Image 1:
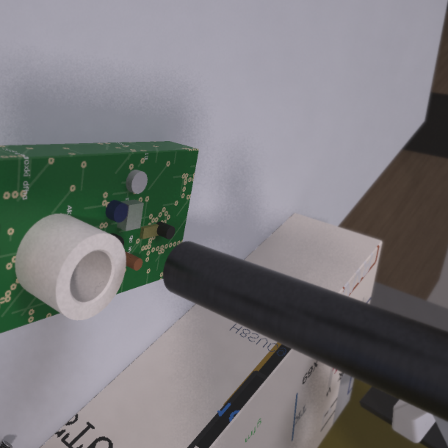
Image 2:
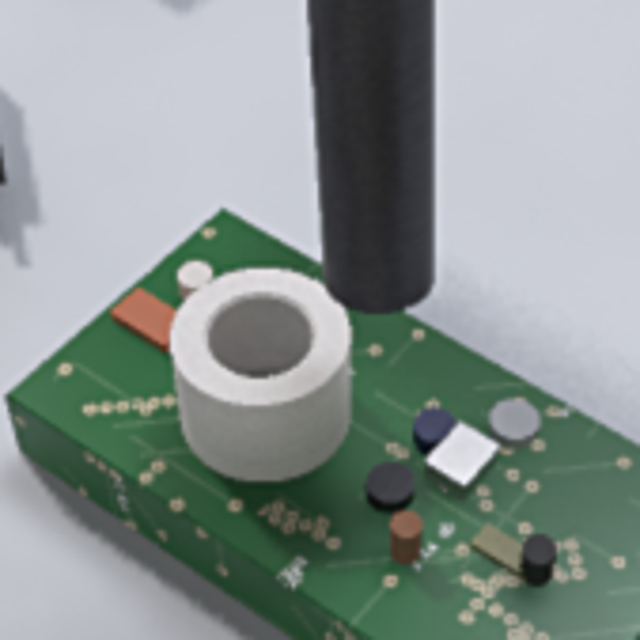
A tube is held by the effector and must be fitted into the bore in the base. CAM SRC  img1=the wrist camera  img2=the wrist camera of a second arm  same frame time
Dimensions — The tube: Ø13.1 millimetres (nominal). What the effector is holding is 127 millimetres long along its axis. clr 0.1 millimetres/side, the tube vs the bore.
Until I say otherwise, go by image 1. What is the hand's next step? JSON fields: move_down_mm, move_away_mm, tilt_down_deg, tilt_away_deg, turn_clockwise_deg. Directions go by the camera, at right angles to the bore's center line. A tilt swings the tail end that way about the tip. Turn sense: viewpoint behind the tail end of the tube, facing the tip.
{"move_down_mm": 11.9, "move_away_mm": -9.8, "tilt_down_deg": 1, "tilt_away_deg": 8, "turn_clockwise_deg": 0}
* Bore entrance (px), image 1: (93, 277)
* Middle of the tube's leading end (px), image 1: (182, 267)
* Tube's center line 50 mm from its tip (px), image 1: (396, 354)
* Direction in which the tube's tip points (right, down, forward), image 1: [-0.66, -0.27, 0.70]
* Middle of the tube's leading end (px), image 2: (379, 277)
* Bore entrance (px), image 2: (260, 334)
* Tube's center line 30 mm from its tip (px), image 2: (372, 55)
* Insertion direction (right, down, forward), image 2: [-0.01, 0.64, 0.77]
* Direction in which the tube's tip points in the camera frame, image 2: [0.02, 0.74, 0.68]
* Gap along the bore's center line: 15.3 mm
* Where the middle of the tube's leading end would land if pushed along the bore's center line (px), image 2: (378, 361)
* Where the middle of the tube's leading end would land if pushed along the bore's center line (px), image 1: (136, 246)
